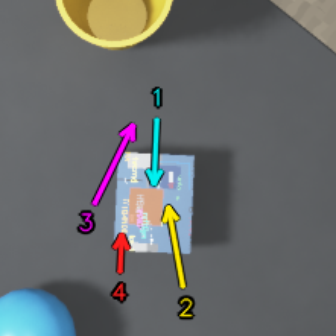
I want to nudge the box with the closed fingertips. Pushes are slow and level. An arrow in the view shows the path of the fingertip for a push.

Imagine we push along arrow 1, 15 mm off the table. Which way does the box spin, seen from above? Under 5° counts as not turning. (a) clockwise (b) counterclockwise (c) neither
c

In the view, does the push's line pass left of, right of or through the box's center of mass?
Through it

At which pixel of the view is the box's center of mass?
(153, 200)

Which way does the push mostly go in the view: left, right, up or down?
down

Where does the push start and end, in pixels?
From (156, 119) to (154, 183)
